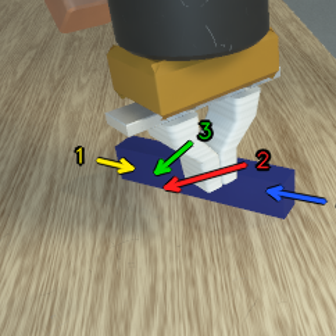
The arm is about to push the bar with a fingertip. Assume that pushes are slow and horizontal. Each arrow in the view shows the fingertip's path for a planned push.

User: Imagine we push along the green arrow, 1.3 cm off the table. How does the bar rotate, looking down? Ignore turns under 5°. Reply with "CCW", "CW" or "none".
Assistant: CCW
